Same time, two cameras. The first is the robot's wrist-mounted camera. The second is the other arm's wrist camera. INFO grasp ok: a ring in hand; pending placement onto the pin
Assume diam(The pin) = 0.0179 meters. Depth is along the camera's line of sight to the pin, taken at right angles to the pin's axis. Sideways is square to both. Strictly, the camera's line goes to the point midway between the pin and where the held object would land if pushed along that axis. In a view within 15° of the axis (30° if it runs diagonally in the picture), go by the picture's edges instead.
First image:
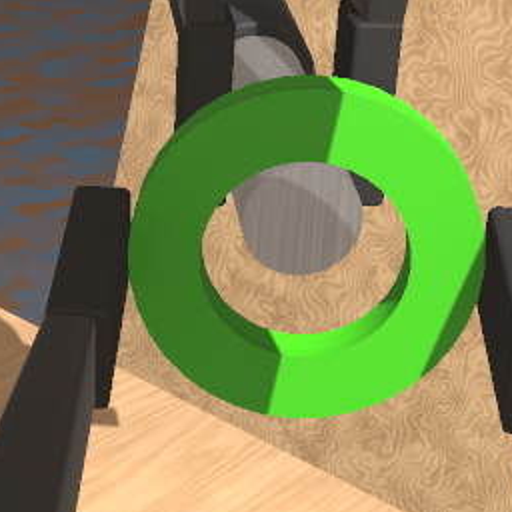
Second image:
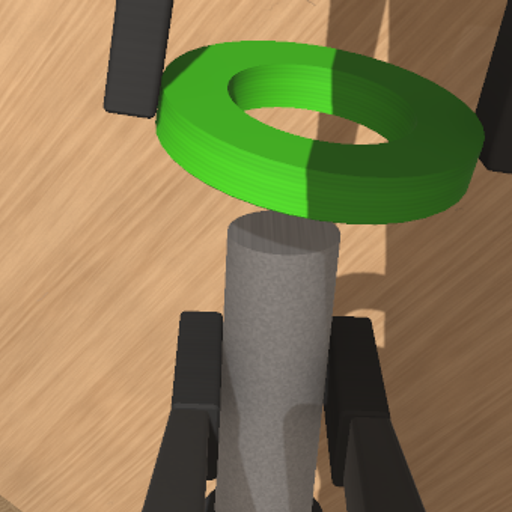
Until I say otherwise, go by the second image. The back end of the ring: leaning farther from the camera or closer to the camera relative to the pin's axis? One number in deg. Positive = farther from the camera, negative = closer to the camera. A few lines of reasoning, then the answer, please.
Leading end at (310, 146)
10 mm back along its center line: (326, 81)
If it were straight, that would be at (316, 78)
The difference has a component of 1.6 px closer to the camera
At about 1.99 px/mm, that's 1.6 / 1.99 = 0.8 mm
Its back end leans asin(0.8 / 10) = 5° that way, so its leading end points farther from the camera
=> -5
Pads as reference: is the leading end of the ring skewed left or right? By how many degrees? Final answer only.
0 degrees
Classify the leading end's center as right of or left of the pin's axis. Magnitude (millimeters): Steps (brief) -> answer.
Leading end at (310, 146), pin at (283, 231)
Gap along the axis ≈ 15.6 mm
Pushed straight on, it lands at (302, 243)
Its miss has a component of 19.7 px right
Scale that way ≈ 6.44 px/mm
Offset = 19.7 / 6.44 = 3.1 mm
=> 3.1 mm right
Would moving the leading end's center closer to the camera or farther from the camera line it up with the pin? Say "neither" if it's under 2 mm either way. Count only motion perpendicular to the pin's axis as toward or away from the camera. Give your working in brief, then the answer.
The second image: leading end at (310, 146), pin at (283, 231)
The first image: leading end at (303, 242), pin at (302, 221)
Let g be the gap along the axis, d the offset away from the second image's camera, and s the offset to the right in the second image
s ≈ 3.1 mm
In the second image it looks 12.6 mm out along the axis: 0.92 g + 0.4 d = 12.6
In the first image it looks 2.7 mm out along the axis: 0.47 g + 0.79 d - 0.39 s = 2.7
Solving: g = 15.6 mm, d = -4.3 mm
=> farther
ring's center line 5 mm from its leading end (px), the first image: (304, 256)
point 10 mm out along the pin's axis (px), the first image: (313, 253)
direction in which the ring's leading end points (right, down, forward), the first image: [0.08, -0.42, 0.90]
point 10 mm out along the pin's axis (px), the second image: (288, 171)
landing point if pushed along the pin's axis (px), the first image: (286, 193)
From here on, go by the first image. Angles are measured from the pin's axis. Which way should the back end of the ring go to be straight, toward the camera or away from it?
Away from the camera, by 8°.
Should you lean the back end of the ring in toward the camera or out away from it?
away
